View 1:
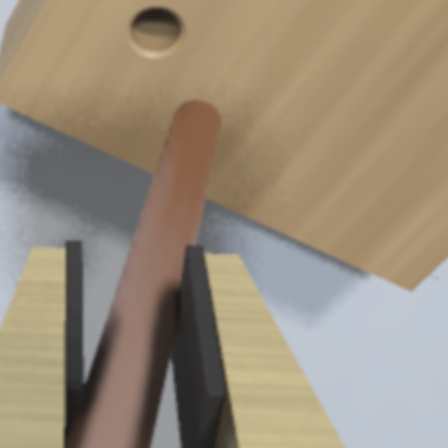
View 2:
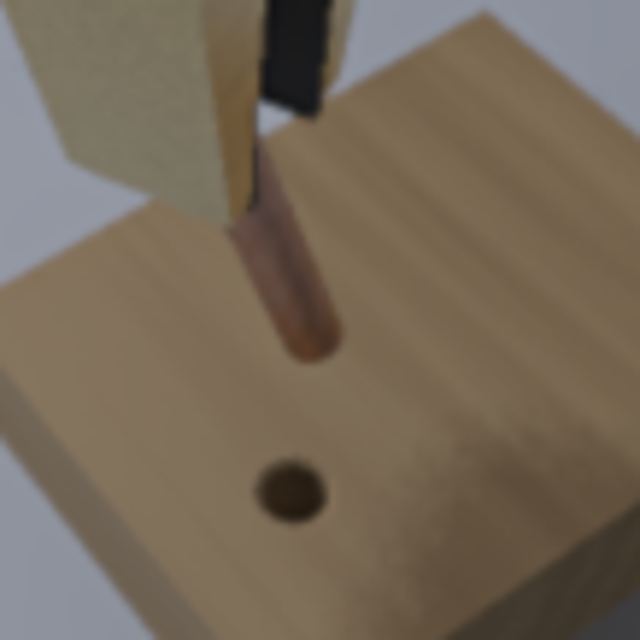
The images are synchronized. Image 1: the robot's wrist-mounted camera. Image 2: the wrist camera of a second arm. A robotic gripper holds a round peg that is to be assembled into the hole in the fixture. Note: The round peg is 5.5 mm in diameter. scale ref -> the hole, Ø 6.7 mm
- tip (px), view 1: [196, 122]
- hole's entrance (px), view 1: [155, 32]
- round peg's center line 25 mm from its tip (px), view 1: [165, 238]
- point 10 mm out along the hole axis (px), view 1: [158, 71]
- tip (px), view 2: [313, 336]
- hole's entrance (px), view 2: [294, 491]
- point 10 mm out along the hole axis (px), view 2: [292, 434]
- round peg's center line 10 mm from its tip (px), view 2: [286, 278]
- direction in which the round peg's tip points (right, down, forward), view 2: [0.28, 0.48, 0.83]
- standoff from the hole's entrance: 20.4 mm
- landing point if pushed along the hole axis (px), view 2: [316, 460]
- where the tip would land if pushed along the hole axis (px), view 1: [186, 35]
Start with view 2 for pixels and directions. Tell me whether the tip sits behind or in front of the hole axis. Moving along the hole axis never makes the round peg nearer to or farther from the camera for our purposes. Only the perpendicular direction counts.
behind
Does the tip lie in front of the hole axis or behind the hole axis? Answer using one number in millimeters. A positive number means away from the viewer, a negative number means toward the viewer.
3.4
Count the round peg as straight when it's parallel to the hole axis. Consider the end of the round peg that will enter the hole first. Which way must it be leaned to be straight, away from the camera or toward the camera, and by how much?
Toward the camera, 6°
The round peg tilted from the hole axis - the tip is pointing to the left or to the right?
right
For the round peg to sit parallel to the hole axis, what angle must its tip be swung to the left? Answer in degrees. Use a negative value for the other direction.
12
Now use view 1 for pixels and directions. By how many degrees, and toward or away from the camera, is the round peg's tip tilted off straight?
10 degrees, away from the camera.
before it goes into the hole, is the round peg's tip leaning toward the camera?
no
